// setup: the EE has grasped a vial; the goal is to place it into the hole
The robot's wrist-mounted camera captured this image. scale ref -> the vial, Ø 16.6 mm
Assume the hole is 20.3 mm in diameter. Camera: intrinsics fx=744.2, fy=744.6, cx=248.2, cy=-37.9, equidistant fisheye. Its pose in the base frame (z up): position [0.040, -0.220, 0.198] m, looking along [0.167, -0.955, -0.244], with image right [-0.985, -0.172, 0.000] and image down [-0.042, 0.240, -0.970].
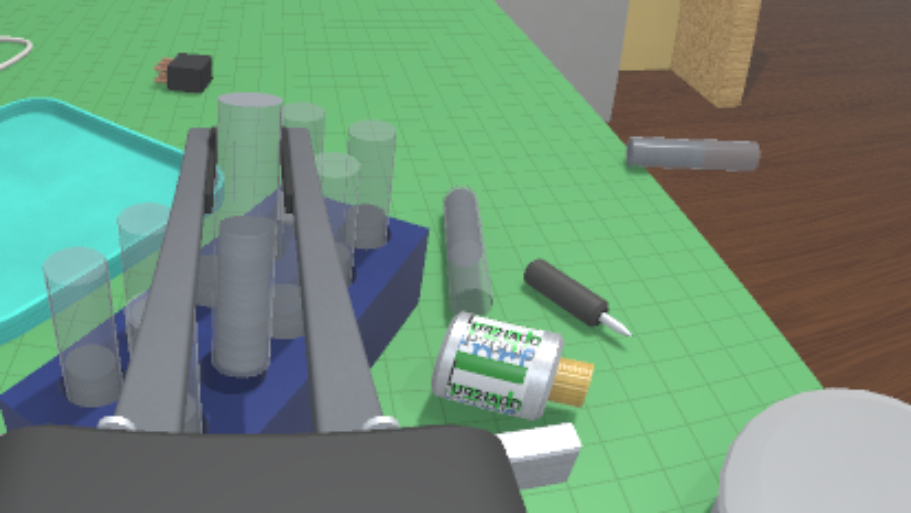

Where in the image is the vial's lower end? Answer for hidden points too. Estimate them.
(240, 363)
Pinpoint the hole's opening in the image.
(232, 369)
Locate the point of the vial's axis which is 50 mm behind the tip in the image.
(246, 205)
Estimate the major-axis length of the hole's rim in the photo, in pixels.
70 px
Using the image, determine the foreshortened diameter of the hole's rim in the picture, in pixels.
47 px
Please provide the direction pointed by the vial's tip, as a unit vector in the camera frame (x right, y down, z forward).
[-0.04, 1.00, 0.04]
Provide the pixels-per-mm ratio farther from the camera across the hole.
2.4
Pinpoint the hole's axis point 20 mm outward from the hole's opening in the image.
(231, 320)
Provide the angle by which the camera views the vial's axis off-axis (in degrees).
57 deg
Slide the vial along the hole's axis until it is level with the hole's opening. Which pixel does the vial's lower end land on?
(240, 372)
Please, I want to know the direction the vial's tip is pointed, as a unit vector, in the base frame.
[0.00, 0.21, -0.98]
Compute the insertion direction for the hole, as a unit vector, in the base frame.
[0.00, 0.00, -1.00]
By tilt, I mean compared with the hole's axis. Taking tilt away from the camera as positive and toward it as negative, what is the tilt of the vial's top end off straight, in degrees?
+12°
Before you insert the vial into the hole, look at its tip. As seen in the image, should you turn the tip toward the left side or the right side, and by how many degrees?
The right side, 2 degrees
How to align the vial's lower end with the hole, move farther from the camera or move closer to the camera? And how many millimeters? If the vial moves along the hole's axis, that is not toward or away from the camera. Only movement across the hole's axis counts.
Farther, 1.0 mm
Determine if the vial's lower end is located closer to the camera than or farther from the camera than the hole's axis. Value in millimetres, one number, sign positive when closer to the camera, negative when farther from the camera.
1.0
